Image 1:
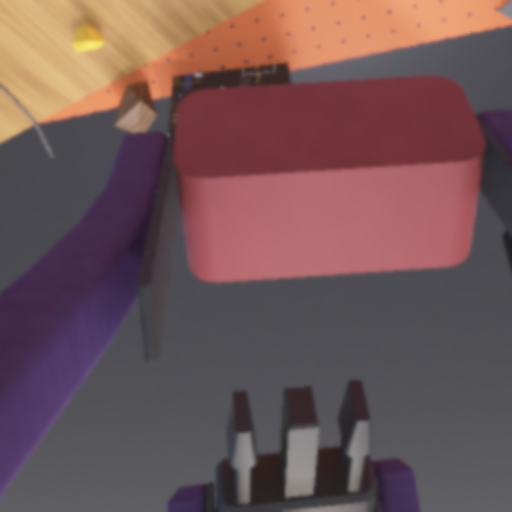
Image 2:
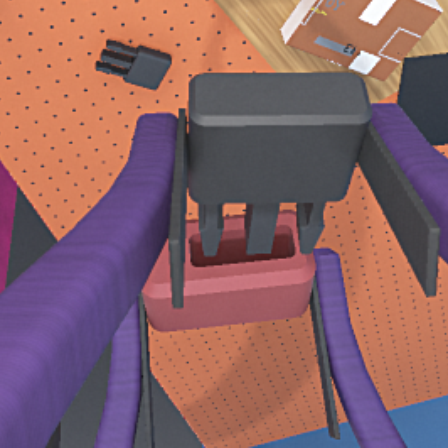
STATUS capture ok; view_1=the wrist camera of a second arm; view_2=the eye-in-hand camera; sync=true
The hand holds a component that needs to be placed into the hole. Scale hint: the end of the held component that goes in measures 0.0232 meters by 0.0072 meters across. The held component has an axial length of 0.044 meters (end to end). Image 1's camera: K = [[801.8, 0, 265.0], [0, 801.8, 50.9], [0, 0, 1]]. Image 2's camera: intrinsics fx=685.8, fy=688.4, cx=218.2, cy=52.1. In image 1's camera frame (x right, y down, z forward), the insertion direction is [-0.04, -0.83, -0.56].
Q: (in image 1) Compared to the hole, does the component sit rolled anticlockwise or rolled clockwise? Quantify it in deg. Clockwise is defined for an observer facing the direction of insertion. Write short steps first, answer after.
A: Across its tip, its midline runs from (234, 412) to (366, 399)
Matched to the hole, that would run from (233, 408) to (366, 403)
So it's rolled about 4° clockwise
Answer: 4° clockwise
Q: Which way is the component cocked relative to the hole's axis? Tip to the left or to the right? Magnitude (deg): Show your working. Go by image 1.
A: Tip at (300, 405)
30 mm back along its center line: (293, 505)
If it were straight, that would be at (303, 504)
The difference has a component of 9.1 px to the left
At about 5.64 px/mm, that's 9.1 / 5.64 = 1.6 mm
Its back end leans asin(1.6 / 30) = 3° that way, so its tip points to the right
Answer: 3° right
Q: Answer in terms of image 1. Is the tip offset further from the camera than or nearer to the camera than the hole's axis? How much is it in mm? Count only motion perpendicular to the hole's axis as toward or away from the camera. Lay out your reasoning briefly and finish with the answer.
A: Image 1: tip at (300, 405), hole at (299, 237)
Image 2: tip at (256, 238), hole at (241, 245)
Let g be the gap along the axis, d the offset away from image 1's camera, and s the offset to the right in image 1
s ≈ -0.4 mm
In image 1 it looks 25.7 mm out along the axis: 0.68 g - 0.73 d = 25.7
In image 2 it looks 1.5 mm out along the axis: 0.46 g + 0.87 d - 0.19 s = 1.5
Solving: g = 25.2 mm, d = -11.7 mm
Answer: 11.7 mm nearer
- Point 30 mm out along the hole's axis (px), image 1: (302, 359)
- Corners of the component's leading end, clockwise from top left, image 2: (202, 222), (307, 220), (312, 254), (203, 256)
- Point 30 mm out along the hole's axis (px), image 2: (243, 174)
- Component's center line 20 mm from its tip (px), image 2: (265, 181)
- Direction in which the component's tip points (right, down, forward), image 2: [-0.04, 0.68, 0.73]
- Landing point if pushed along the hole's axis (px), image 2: (254, 293)
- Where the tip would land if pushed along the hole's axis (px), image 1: (298, 300)
